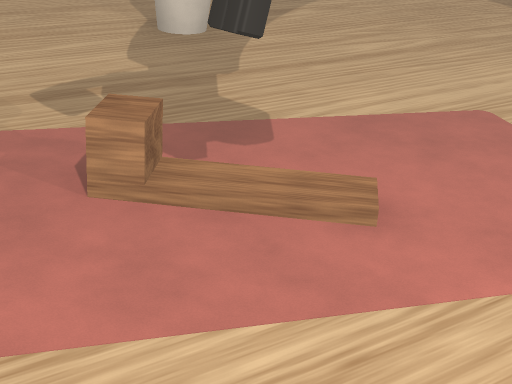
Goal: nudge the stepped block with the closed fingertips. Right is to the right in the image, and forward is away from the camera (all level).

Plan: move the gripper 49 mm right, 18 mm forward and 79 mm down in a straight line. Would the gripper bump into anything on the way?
No
